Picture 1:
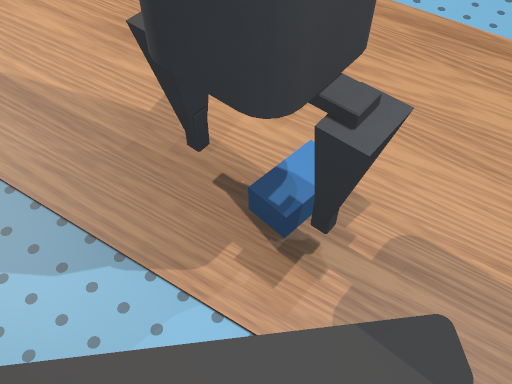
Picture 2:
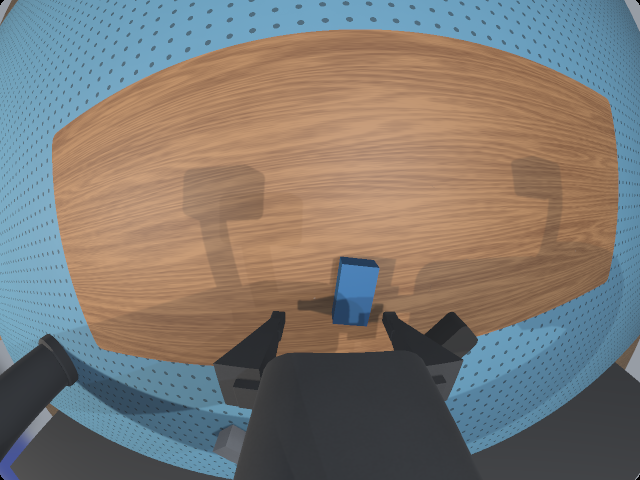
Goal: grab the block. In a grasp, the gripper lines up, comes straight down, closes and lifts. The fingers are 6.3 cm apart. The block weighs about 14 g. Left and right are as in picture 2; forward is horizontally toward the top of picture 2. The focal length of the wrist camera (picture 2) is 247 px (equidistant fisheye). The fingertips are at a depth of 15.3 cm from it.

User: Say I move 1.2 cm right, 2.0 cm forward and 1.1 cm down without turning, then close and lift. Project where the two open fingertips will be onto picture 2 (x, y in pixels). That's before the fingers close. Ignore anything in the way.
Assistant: (304, 281) and (398, 281)

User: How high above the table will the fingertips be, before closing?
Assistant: 0.6 cm

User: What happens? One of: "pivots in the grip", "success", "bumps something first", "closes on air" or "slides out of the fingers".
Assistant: success
